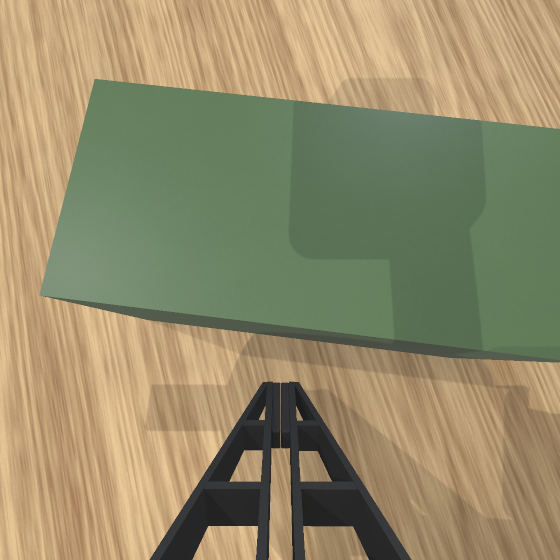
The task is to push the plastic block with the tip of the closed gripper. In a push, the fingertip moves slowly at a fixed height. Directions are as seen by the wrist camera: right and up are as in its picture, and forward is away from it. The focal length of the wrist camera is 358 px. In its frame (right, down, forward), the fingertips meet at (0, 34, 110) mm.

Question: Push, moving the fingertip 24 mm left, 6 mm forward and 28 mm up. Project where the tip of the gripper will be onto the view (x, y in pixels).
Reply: (205, 298)

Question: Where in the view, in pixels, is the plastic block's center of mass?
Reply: (311, 249)

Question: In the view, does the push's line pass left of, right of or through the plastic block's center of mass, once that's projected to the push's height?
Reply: Left of it

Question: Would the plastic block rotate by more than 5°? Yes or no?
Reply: Yes

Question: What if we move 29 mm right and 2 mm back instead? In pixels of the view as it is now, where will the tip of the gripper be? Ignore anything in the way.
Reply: (376, 392)

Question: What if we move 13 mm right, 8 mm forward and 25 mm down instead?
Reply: (318, 459)
